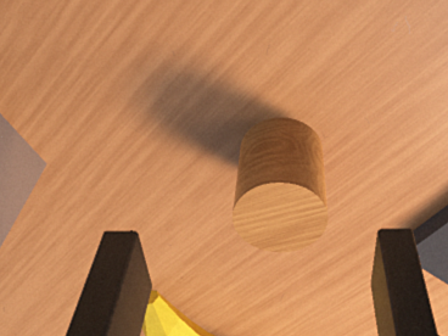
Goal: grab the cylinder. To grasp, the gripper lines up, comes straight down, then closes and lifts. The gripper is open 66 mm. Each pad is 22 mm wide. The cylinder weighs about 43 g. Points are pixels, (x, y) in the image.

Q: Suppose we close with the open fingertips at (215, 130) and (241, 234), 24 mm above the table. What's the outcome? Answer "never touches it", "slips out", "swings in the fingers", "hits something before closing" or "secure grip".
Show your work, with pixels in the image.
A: Way in: clear.
The fingers overlap it by 26 mm from their tips.
They meet a corner or a slope.
That's too steep for friction to hold.
Answer: slips out
